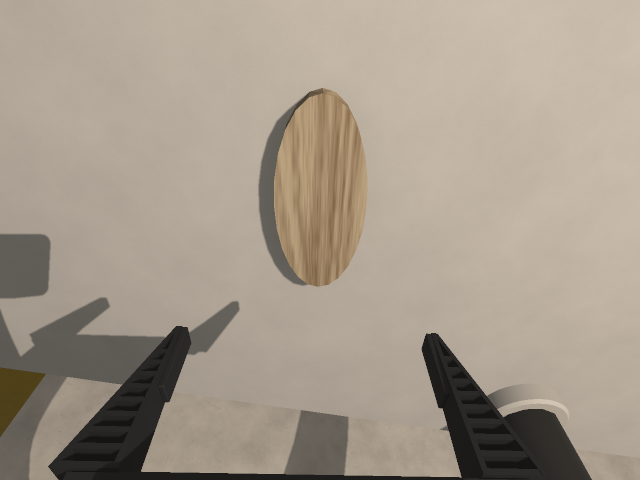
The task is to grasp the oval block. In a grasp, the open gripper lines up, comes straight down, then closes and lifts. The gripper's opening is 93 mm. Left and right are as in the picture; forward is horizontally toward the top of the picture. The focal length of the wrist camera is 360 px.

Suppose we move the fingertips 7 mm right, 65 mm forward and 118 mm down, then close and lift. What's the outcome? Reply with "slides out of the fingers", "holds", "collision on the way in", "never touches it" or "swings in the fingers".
slides out of the fingers

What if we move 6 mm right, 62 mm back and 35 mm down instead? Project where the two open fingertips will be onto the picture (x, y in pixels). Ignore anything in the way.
(241, 361) and (402, 365)

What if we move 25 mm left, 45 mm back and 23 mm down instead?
(172, 358) and (351, 363)

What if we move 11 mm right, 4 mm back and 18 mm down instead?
(228, 309) and (435, 315)

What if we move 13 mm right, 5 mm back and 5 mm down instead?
(228, 333) and (449, 339)

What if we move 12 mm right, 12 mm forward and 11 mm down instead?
(221, 291) and (450, 298)

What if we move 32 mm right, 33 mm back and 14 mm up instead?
(273, 413) and (494, 418)

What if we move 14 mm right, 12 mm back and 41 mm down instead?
(246, 287) and (428, 293)

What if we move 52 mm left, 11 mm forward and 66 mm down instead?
(124, 223) and (300, 229)
